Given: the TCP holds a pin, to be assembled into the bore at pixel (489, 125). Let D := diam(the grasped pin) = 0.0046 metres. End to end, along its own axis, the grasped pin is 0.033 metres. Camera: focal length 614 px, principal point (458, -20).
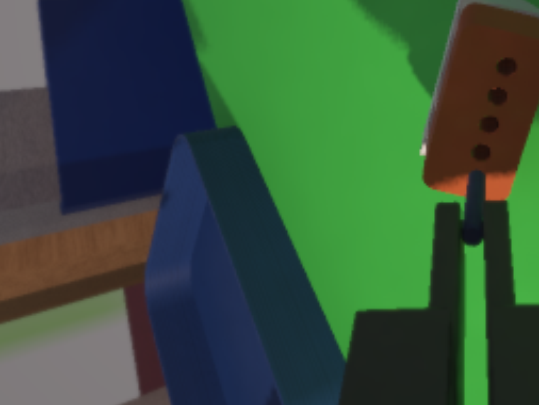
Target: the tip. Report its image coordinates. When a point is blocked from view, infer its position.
(477, 178)
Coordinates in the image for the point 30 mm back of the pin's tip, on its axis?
(472, 231)
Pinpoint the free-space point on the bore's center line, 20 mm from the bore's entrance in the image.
(491, 169)
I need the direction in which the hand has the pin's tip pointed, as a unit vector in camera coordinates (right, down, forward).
[0.06, -0.04, 1.00]
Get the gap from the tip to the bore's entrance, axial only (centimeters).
1.16 cm
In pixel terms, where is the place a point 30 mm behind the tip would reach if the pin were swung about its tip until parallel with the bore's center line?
(477, 265)
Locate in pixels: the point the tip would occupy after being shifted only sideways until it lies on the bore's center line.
(490, 149)
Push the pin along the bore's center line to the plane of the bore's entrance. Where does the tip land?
(476, 152)
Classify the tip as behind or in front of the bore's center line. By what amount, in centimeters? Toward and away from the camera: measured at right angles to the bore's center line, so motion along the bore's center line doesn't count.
behind, 0.81 cm
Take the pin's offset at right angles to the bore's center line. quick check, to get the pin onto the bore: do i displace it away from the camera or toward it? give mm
toward the camera, 8.1 mm
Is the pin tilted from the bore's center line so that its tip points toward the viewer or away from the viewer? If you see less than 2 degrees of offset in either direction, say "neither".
away
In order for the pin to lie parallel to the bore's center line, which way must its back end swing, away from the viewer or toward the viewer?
away
